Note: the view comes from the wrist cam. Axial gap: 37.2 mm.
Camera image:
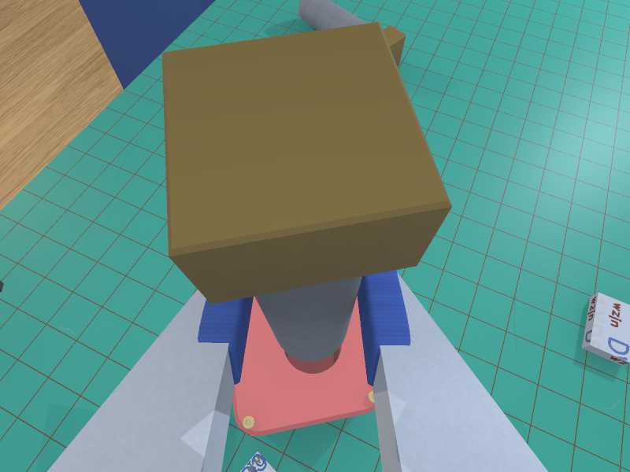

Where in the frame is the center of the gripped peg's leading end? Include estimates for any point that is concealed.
(310, 324)
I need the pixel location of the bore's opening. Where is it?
(312, 343)
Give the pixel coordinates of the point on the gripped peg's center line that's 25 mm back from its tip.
(308, 303)
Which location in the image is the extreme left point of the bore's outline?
(283, 342)
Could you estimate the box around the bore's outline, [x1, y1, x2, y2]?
[283, 314, 341, 373]
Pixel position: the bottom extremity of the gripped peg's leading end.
(310, 355)
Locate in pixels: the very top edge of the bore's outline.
(312, 314)
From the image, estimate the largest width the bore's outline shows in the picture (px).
60 px
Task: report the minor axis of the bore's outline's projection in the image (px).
58 px
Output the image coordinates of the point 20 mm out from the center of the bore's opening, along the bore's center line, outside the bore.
(313, 334)
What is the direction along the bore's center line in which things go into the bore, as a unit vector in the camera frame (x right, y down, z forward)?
[-0.03, 0.41, 0.91]
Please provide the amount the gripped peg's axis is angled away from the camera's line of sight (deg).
13.1 degrees
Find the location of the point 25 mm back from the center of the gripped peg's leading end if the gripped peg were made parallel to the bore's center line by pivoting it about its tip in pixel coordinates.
(312, 305)
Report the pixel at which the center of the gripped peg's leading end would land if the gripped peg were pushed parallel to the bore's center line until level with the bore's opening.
(309, 343)
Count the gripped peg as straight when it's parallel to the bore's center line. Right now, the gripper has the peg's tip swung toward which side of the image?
Right
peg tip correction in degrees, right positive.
-2.3
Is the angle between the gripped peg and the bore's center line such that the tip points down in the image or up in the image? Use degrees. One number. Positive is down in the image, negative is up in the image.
1.4
